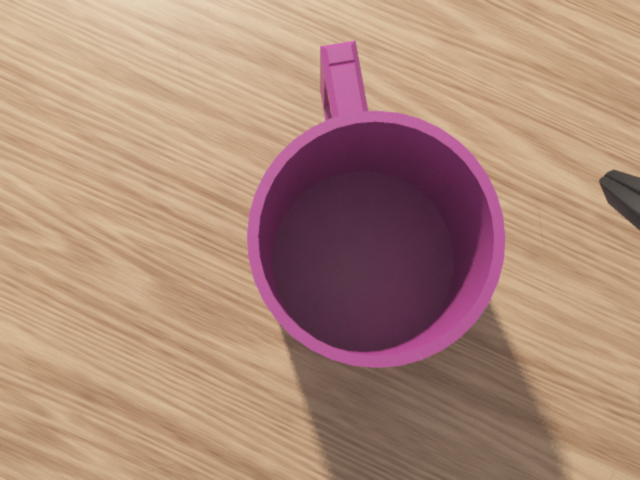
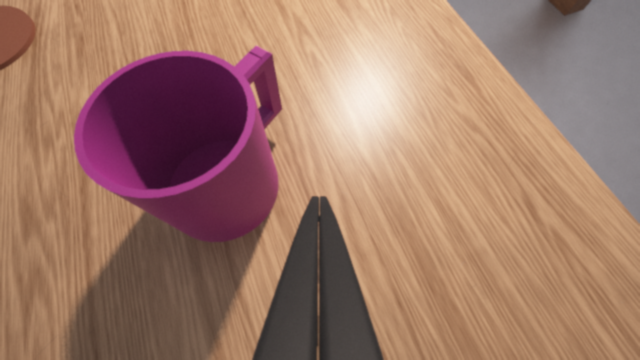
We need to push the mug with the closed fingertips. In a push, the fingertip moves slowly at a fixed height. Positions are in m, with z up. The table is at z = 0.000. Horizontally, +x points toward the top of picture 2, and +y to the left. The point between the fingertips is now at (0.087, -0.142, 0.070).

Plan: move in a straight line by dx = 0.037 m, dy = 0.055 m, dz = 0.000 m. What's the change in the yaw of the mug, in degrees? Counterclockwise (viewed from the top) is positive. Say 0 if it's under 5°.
0

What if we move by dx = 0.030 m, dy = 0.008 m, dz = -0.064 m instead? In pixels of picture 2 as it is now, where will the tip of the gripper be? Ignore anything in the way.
(306, 193)

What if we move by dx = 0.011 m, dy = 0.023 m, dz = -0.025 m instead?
(276, 201)
